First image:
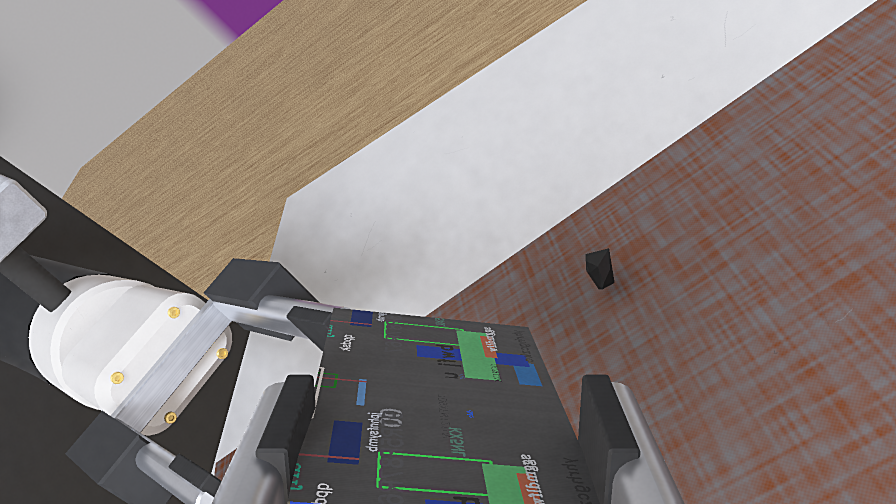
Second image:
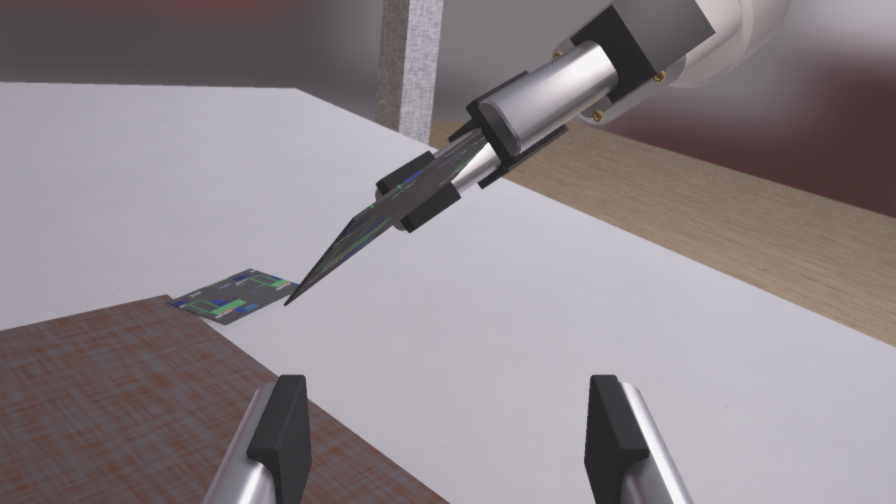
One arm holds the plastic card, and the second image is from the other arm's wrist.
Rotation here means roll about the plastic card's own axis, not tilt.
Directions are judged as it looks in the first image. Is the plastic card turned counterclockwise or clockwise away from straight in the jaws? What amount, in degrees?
Clockwise, 8°
